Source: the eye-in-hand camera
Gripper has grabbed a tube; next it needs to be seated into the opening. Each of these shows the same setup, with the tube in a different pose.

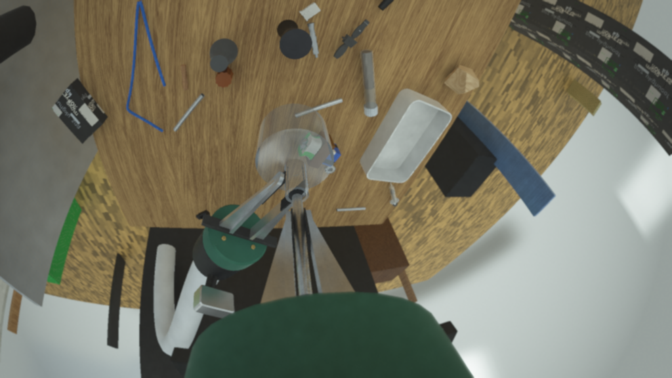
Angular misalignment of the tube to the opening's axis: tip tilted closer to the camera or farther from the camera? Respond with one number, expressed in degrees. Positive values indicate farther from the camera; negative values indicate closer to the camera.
0
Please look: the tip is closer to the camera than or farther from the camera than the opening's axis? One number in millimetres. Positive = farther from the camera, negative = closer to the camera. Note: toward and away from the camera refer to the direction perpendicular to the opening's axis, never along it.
1.6
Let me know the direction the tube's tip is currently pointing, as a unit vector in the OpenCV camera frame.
[-0.14, -0.70, 0.70]
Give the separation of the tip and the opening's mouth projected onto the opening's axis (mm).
0.2 mm

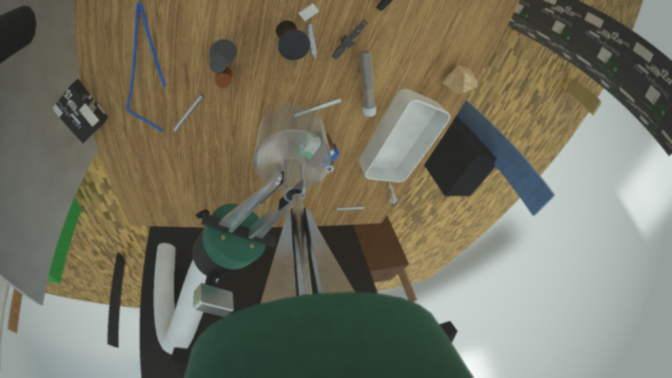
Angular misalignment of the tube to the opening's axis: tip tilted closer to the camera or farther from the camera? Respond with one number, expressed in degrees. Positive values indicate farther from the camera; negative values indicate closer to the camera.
0
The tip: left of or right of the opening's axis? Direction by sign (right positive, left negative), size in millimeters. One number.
1.6
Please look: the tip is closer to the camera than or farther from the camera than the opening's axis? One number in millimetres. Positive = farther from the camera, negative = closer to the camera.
-0.6
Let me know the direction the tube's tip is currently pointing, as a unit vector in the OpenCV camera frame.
[-0.14, -0.70, 0.70]
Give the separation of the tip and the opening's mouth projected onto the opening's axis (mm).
2.6 mm

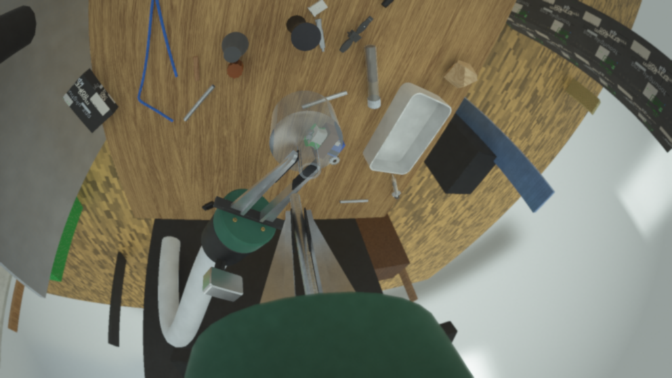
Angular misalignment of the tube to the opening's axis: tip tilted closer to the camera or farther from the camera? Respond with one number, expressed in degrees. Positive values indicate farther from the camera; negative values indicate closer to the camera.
-3
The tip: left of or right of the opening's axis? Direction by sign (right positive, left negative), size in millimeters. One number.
-12.8
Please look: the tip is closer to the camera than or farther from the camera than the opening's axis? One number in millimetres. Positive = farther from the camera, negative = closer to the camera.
4.0
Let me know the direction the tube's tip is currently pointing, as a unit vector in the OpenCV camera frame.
[-0.21, -0.73, 0.65]
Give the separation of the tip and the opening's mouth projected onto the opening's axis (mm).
20.9 mm
